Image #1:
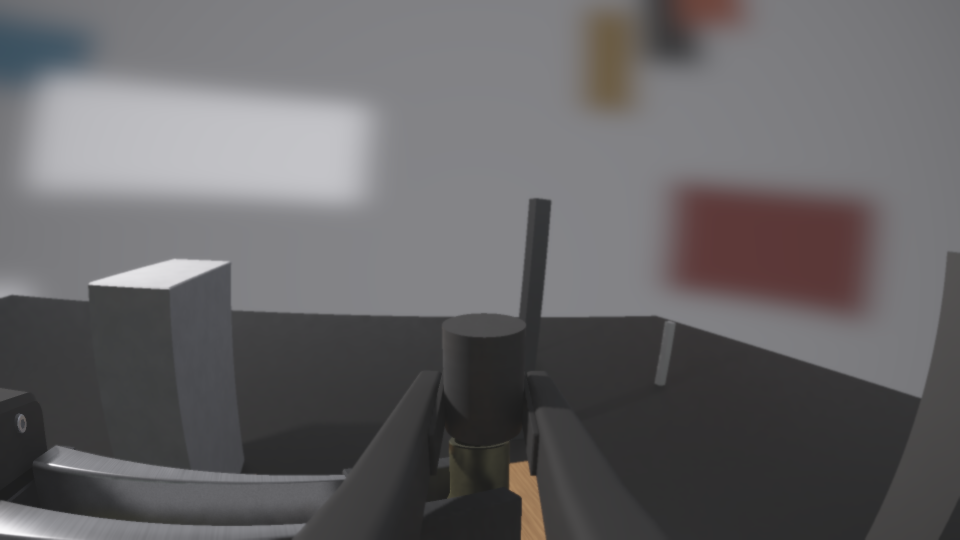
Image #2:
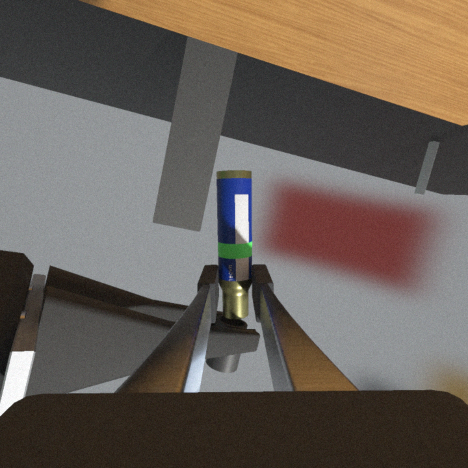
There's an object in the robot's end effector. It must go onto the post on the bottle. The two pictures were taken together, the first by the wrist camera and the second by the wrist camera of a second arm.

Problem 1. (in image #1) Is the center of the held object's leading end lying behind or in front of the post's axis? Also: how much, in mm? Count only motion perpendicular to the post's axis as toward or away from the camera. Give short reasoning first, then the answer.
Image #1: leading end at (483, 425), post at (479, 439)
Image #2: leading end at (232, 320), post at (235, 314)
Let g be the gap along the axis, d the offset away from image #1's camera, and s the offset to the right in image #1
s ≈ 1.2 mm
In image #1 it looks 3.5 mm out along the axis: 0.96 g + 0.28 d = 3.5
In image #2 it looks -2.2 mm across the axis (right is positive): 0.87 d - 0.5 s = -2.2
Solving: g = 4.2 mm, d = -1.8 mm
Answer: in front, 1.8 mm
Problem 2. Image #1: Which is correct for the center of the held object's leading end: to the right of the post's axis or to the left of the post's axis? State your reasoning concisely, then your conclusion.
Leading end at (483, 425), post at (479, 439)
Gap along the axis ≈ 4.1 mm
Pushed straight on, it lands at (483, 441)
Its miss has a component of 4.7 px to the right
Scale that way ≈ 4.02 px/mm
Offset = 4.7 / 4.02 = 1.2 mm
Answer: right
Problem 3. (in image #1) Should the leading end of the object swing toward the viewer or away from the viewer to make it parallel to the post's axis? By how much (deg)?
toward, 16°
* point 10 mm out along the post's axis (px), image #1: (478, 401)
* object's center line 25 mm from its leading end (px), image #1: (484, 329)
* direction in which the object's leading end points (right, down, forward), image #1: [0.00, 0.99, 0.17]
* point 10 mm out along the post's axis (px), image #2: (235, 330)
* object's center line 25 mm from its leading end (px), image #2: (222, 362)
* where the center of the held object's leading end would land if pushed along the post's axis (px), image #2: (232, 314)
